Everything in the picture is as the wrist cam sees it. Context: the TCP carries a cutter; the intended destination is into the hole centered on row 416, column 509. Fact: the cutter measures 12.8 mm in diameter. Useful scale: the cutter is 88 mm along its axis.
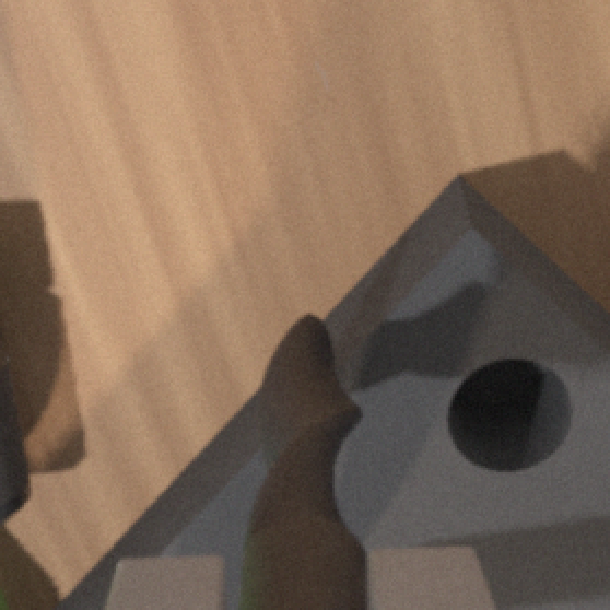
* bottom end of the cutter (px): (311, 359)
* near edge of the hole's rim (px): (505, 358)
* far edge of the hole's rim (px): (513, 471)
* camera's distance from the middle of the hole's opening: 19.8 cm
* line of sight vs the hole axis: 25.8 degrees
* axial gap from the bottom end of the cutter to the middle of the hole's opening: 1.7 mm
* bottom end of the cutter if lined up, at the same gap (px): (511, 422)
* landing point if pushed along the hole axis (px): (312, 354)
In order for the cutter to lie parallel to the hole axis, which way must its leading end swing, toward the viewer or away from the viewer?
away
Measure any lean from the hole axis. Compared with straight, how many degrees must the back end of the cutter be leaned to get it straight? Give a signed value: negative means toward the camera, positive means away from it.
-1.9°
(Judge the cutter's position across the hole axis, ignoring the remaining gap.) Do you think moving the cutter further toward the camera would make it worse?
Yes
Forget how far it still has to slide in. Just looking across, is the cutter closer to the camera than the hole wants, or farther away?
closer
